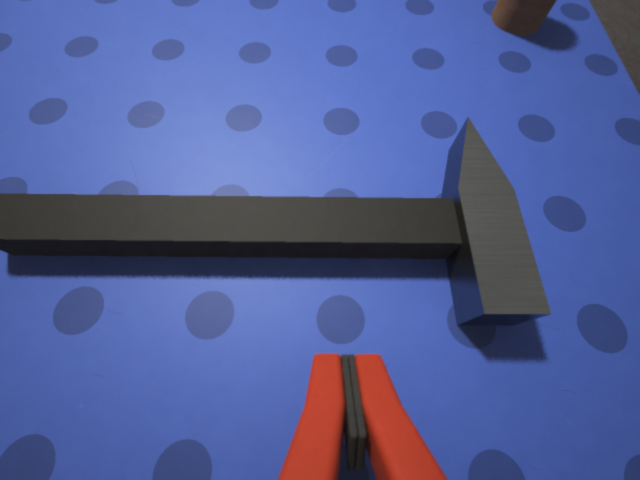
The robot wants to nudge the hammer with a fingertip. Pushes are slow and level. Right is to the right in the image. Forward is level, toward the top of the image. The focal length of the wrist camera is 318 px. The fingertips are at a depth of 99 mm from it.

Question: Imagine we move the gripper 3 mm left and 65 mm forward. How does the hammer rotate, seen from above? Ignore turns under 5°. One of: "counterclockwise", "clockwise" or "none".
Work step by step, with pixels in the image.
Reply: The push goes from (346, 368) to (333, 192).
In the image, it goes mostly up.
The center of mass is at (448, 232).
The push's line passes left of the center of mass.
Pushing up, left of the center of mass, turns it clockwise.
Answer: clockwise
